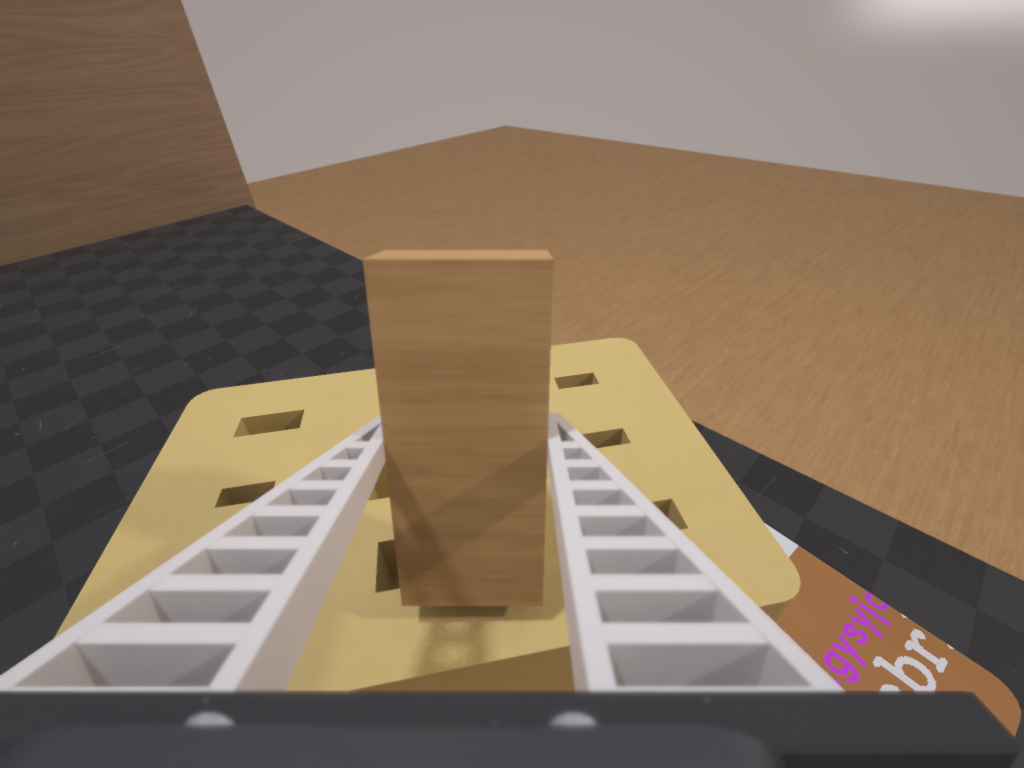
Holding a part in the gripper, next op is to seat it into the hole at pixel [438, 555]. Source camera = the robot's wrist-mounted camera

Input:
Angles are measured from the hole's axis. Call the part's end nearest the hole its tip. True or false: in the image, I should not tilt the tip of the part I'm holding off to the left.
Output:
True

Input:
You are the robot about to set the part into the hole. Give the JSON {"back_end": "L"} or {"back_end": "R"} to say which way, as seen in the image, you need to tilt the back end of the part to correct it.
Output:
{"back_end": "L"}

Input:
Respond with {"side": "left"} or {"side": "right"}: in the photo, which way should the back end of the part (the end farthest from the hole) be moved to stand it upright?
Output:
{"side": "left"}

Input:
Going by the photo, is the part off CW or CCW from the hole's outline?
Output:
It's off 10° CW.

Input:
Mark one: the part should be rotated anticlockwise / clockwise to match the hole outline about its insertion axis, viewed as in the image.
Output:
anticlockwise

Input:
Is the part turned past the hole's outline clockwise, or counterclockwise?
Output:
clockwise

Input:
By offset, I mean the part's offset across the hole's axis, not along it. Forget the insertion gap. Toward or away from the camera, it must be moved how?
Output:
Away from the camera

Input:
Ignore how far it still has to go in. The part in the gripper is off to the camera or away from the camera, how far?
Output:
To the camera, 16.7 mm.

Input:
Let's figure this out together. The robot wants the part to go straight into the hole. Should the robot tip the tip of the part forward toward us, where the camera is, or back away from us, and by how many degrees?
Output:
Back away from us, 15 degrees.

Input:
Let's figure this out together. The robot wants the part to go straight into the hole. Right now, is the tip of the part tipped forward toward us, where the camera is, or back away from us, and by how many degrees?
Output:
Forward toward us, 15 degrees.

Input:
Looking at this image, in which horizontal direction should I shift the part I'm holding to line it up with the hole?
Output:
To the left.

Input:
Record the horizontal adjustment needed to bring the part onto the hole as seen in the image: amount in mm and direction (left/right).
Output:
9.6 mm left

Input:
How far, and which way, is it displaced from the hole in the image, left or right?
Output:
9.6 mm right
